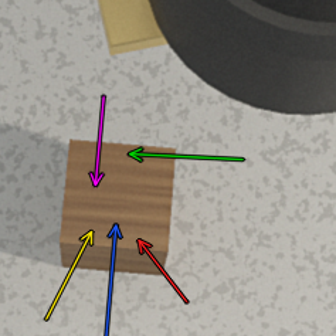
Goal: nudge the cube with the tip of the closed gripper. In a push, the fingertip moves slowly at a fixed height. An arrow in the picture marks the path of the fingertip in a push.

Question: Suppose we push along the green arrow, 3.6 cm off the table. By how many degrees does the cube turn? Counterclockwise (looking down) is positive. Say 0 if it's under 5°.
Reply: 38
